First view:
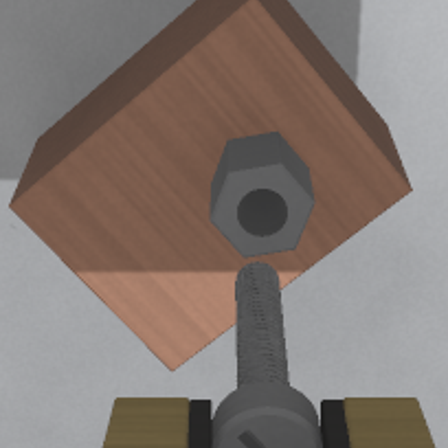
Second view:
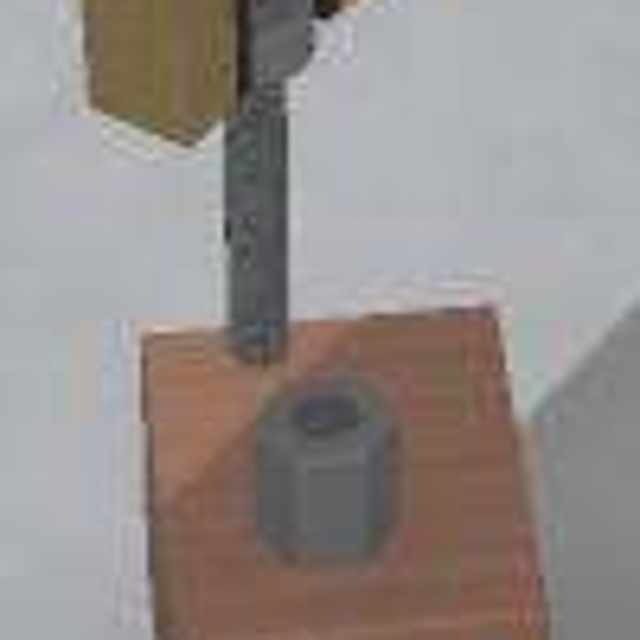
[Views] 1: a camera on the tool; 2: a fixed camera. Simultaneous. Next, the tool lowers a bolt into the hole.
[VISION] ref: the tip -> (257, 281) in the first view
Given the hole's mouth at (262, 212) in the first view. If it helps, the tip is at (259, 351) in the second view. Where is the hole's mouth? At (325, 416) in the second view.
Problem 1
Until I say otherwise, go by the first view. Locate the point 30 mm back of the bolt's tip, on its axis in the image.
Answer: (263, 393)

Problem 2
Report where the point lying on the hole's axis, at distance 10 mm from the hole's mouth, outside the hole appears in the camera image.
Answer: (264, 242)

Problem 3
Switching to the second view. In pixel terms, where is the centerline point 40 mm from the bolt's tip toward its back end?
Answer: (252, 25)

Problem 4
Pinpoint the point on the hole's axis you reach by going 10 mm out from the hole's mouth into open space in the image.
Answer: (324, 337)

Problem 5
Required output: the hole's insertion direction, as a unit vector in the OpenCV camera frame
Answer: [-0.09, 0.82, 0.57]

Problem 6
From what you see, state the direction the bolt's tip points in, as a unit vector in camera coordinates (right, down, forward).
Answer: [-0.09, 0.82, 0.57]

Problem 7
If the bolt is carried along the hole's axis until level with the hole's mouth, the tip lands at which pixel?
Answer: (259, 382)

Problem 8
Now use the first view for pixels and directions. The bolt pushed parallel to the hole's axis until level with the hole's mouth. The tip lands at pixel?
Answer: (256, 269)

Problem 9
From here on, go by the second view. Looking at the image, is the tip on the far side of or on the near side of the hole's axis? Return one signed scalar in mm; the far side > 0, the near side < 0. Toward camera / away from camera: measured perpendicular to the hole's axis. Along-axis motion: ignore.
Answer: 5.2

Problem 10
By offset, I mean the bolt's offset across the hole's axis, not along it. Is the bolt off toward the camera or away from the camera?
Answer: away from the camera

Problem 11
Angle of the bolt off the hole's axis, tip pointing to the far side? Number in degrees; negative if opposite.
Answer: 0

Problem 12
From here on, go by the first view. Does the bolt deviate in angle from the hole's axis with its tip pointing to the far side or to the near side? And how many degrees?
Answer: 0°
